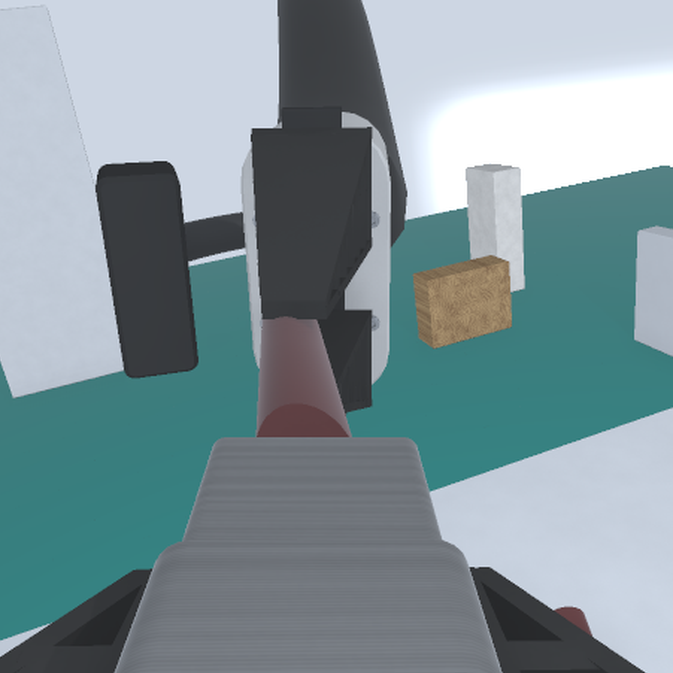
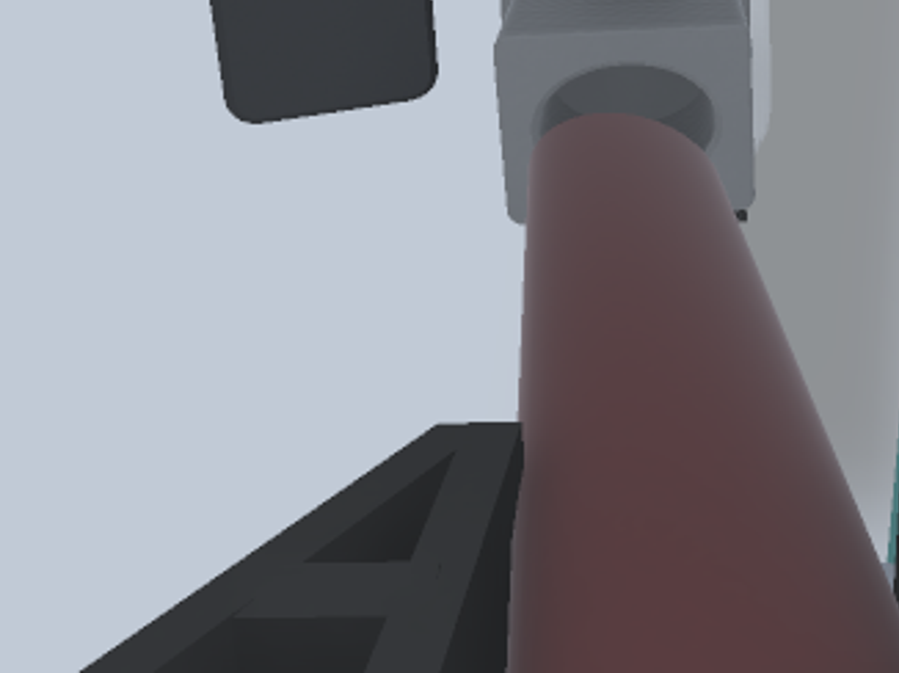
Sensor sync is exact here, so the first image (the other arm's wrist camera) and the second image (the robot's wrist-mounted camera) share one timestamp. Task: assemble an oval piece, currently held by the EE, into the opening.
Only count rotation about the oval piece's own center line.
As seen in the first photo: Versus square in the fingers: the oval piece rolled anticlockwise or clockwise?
anticlockwise
